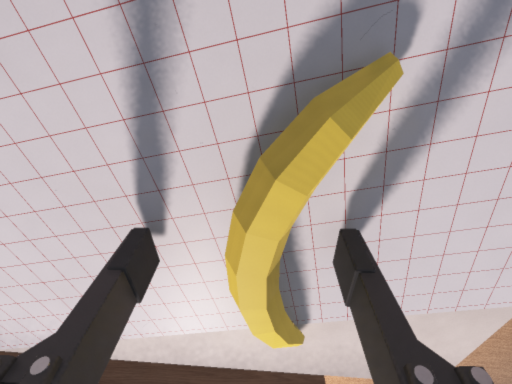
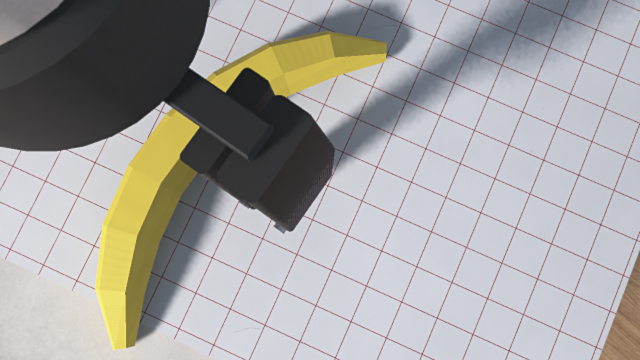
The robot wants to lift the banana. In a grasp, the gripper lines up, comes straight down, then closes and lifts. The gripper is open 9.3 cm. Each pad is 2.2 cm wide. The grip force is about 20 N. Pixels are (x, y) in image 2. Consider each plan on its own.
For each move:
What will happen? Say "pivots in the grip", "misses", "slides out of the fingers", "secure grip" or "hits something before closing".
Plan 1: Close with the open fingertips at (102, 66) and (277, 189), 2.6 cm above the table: misses
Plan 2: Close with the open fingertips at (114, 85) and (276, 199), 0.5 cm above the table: secure grip
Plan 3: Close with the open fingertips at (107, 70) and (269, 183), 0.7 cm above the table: secure grip
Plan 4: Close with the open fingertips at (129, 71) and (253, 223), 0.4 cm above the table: secure grip
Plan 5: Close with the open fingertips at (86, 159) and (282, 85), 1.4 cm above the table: hits something before closing
